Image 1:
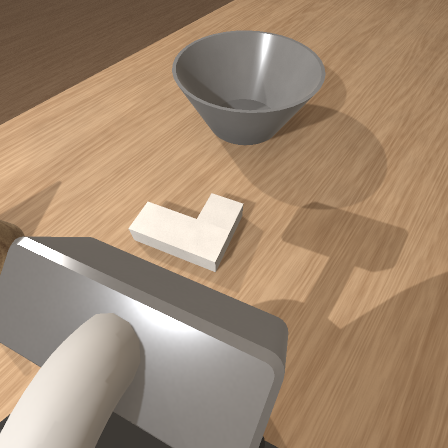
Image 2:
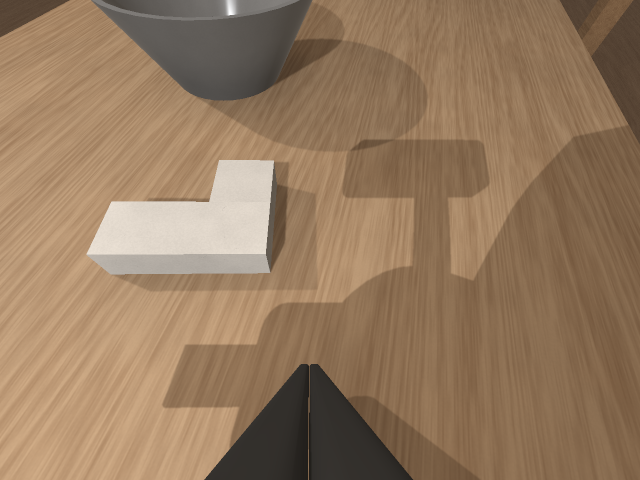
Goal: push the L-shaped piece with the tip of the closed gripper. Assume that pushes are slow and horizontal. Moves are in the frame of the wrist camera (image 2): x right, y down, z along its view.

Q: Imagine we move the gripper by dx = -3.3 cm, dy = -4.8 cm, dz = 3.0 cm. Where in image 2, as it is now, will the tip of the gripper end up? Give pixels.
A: (239, 236)

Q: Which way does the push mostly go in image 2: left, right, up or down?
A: up

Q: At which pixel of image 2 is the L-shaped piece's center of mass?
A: (208, 223)

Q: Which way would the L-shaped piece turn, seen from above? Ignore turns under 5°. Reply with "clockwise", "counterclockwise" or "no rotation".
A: counterclockwise
